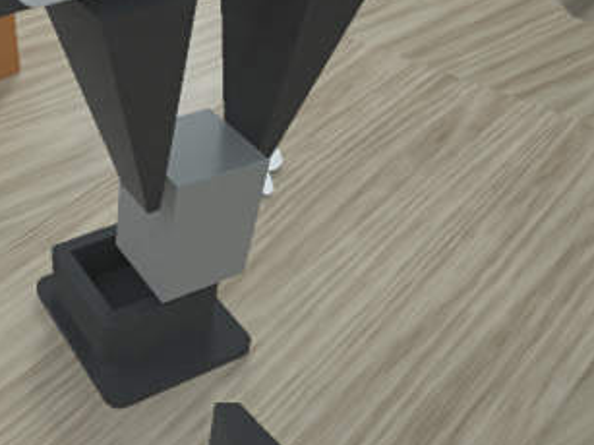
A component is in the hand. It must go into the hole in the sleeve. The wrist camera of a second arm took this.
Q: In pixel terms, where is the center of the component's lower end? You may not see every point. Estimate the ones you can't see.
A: (178, 259)
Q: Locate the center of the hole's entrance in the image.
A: (132, 264)
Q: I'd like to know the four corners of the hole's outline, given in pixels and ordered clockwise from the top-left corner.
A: (69, 251), (150, 222), (198, 277), (113, 311)
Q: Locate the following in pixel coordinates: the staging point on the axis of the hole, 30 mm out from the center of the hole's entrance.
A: (134, 206)
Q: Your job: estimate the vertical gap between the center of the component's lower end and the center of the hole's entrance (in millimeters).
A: 7.4
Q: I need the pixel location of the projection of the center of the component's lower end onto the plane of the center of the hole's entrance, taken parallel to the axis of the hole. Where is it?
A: (177, 273)
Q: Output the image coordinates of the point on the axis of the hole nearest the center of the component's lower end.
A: (133, 250)
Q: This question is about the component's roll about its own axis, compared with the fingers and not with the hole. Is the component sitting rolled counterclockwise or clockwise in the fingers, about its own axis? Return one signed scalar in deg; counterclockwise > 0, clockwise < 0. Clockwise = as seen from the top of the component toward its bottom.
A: 0
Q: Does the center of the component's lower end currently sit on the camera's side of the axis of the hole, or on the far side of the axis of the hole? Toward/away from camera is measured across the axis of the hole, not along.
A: Camera's side
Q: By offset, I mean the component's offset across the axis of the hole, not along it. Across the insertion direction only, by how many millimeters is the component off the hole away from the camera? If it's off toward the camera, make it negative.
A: -3.6 mm
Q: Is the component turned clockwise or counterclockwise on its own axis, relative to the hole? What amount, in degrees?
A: 0°
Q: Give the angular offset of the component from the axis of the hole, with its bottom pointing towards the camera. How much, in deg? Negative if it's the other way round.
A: 1
